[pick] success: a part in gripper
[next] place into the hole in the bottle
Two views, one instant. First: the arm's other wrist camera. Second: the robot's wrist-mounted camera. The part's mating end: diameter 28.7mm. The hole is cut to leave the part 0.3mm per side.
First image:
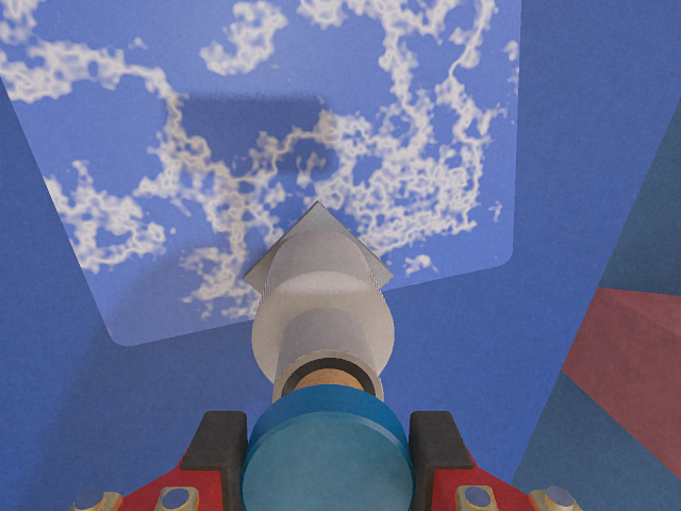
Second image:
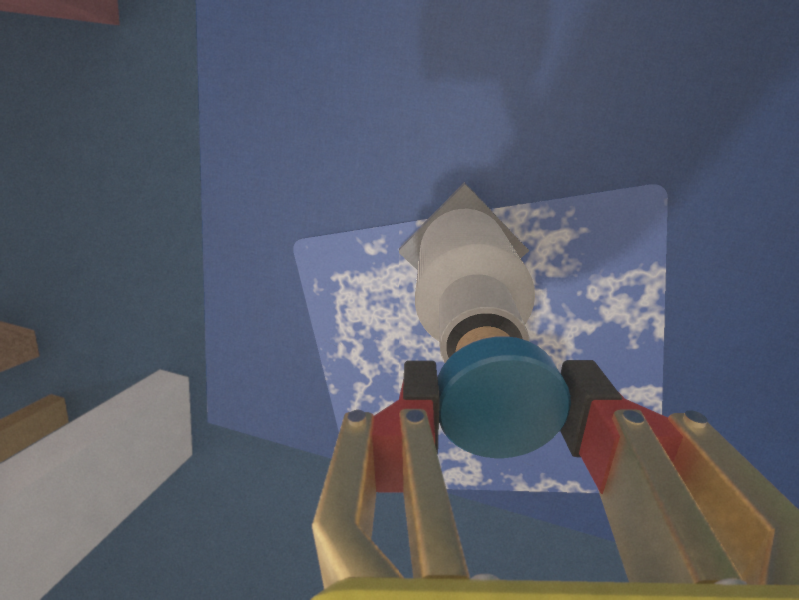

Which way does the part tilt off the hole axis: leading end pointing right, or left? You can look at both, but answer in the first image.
right

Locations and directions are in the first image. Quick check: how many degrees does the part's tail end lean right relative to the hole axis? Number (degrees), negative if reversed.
-2.9

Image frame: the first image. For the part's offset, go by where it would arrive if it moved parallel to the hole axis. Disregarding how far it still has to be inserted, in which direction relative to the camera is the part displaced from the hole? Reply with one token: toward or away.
toward

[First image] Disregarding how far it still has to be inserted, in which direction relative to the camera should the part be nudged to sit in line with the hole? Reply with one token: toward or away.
away
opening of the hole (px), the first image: (328, 400)
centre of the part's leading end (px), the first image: (328, 401)
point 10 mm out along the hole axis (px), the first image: (330, 421)
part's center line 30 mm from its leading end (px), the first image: (328, 480)
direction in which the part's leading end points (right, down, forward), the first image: [-0.02, -0.25, 0.97]
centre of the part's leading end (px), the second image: (485, 351)
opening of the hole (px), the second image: (484, 346)
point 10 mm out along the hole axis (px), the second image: (488, 361)
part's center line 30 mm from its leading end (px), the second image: (502, 405)
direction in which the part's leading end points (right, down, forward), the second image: [0.03, -0.42, 0.91]
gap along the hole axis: 2 mm
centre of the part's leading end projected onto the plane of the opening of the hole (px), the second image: (484, 349)
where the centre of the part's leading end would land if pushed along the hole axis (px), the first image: (328, 397)
